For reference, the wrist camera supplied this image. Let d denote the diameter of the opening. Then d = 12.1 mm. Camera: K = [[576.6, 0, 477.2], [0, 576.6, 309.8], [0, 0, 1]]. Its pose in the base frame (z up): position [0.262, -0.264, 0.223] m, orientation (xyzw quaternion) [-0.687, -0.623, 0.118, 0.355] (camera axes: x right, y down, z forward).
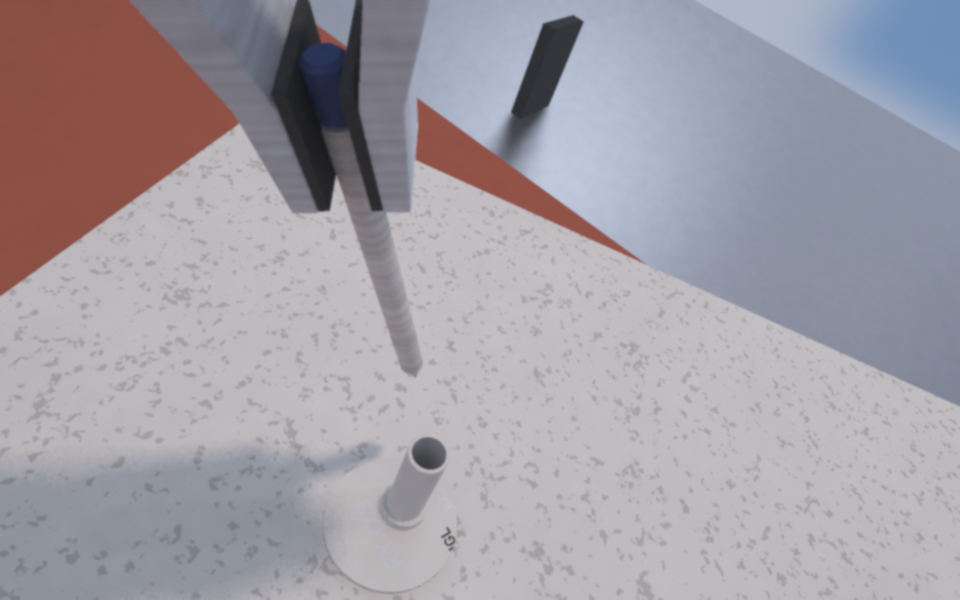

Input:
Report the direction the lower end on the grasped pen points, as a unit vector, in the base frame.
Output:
[-0.13, 0.33, -0.93]
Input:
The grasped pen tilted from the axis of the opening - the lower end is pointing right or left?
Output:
right
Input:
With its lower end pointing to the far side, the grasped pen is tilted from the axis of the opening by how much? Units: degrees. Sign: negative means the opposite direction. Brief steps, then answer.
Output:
Lower end at (415, 376)
50 mm back along its center line: (394, 304)
If it were straight, that would be at (450, 281)
The difference has a component of 35.0 px to the near side
At about 2.56 px/mm, that's 35.0 / 2.56 = 13.7 mm
Its rear end leans asin(13.7 / 50) = 16° that way, so its lower end points to the far side
So: 16
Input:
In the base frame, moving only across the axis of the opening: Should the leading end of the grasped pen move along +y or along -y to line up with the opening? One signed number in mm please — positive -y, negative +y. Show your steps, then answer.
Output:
Move right ≈ 14.6 mm, along [0.47, 0.88, 0.00]
Move to the far side ≈ -21.7 mm, along [-0.88, 0.47, 0.00]
y: 14.6 × 0.88 + -21.7 × 0.47 = 2.6 mm
So: -2.6
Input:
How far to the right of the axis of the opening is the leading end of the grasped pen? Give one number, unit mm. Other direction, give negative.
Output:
-14.6
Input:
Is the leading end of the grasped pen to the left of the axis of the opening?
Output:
yes
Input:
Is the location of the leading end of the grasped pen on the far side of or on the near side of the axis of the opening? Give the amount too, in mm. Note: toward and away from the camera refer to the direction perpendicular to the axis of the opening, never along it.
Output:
far side, 21.7 mm
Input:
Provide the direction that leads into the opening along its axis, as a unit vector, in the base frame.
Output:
[0.00, 0.00, -1.00]
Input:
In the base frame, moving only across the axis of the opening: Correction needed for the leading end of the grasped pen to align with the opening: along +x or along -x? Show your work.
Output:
Move right ≈ 14.6 mm, along [0.47, 0.88, 0.00]
Move to the far side ≈ -21.7 mm, along [-0.88, 0.47, 0.00]
x: 14.6 × 0.47 + -21.7 × -0.88 = 26.0 mm
So: +x
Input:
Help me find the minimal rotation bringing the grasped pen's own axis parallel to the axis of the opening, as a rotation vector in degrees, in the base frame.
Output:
[-19, -8, 0]
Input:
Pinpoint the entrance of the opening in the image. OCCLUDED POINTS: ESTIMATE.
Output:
(429, 453)
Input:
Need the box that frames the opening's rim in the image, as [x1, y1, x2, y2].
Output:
[411, 436, 446, 470]
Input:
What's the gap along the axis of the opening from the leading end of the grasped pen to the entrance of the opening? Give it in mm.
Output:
7.0 mm
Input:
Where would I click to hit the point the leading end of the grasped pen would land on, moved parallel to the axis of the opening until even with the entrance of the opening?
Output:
(411, 387)
